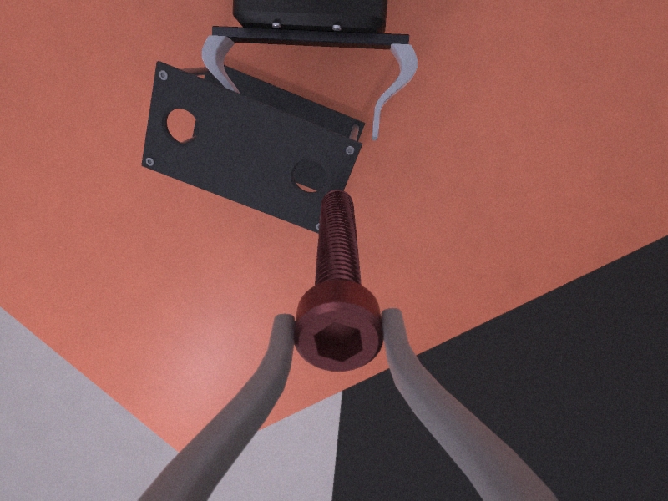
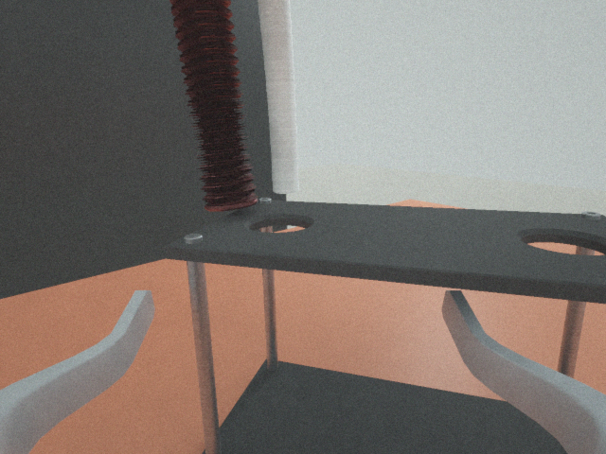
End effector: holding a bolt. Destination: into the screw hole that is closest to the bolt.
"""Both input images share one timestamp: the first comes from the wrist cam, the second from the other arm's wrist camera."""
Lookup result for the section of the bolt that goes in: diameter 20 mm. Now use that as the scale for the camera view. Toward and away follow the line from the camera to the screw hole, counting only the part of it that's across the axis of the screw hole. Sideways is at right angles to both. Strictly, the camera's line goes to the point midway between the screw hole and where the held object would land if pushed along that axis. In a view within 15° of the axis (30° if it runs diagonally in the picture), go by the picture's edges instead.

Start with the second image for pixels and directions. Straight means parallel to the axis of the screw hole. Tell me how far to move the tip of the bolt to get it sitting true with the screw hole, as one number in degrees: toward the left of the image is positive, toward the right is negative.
5°
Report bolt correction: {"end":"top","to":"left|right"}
{"end":"top","to":"right"}
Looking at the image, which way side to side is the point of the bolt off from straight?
Right
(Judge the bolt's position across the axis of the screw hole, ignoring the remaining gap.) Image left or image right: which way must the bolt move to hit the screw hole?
Image right
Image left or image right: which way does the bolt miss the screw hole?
Image left
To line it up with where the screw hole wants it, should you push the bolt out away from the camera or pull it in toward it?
Pull in
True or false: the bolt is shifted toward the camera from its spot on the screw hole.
False
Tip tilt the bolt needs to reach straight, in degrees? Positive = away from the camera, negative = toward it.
+3°
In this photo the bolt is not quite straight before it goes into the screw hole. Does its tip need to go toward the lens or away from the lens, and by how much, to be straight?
Away from the lens, 3°
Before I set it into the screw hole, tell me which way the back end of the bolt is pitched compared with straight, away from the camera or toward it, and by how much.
Away from the camera by 3°
